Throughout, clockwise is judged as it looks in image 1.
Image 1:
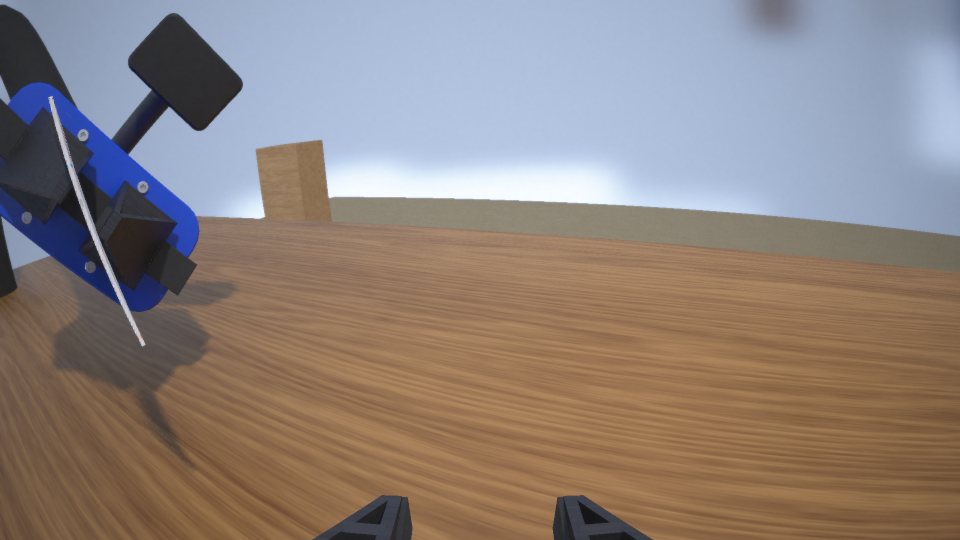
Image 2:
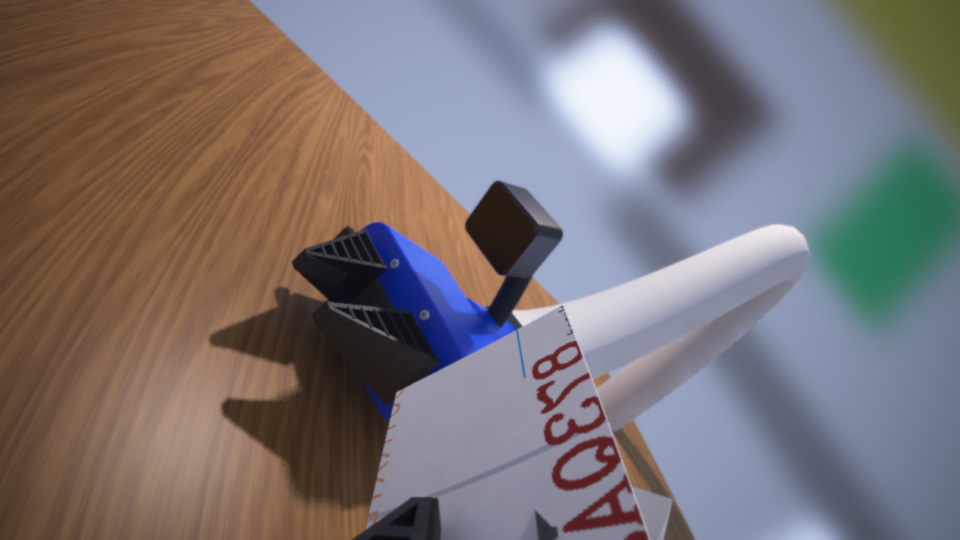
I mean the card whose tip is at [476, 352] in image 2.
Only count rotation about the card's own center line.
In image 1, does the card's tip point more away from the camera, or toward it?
toward
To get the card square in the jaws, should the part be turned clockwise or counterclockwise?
counterclockwise
